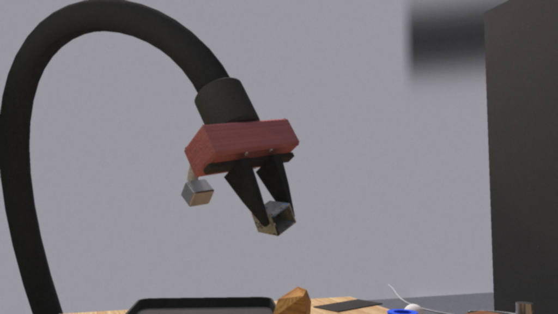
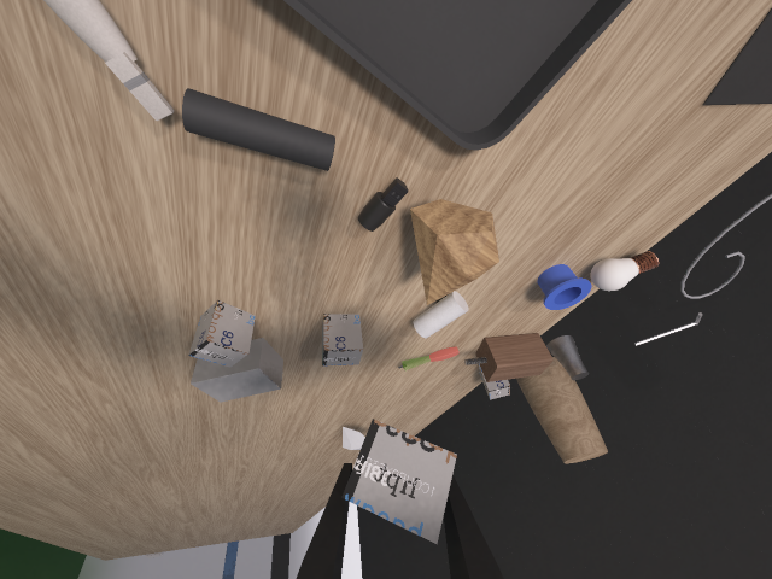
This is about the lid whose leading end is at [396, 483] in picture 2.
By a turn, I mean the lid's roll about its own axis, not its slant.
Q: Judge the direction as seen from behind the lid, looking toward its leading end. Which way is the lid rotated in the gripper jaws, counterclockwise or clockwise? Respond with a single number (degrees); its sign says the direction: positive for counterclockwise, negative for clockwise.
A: -19.6
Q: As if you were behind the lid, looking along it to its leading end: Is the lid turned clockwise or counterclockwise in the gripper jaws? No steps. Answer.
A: clockwise
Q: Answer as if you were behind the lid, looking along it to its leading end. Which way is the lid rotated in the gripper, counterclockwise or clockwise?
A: clockwise
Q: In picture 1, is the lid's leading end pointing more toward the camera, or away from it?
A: toward
